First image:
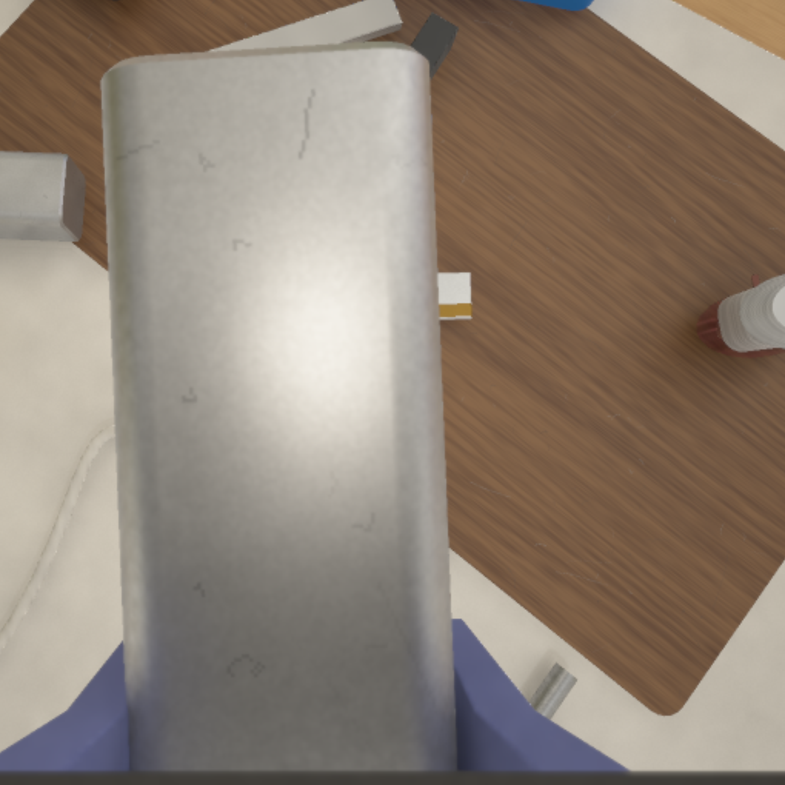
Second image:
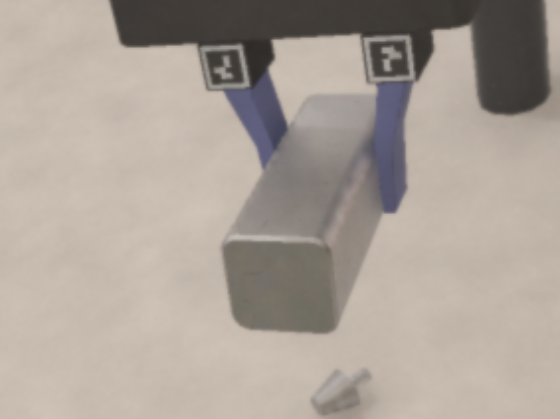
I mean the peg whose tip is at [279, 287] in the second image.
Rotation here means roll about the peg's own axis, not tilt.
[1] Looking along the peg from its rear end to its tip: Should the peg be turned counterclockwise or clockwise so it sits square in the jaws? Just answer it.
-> Clockwise
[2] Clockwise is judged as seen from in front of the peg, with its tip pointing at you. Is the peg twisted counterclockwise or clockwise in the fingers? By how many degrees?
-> Clockwise, 3.2°
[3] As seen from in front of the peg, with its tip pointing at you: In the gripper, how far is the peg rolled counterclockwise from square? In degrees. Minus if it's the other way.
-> -3.2
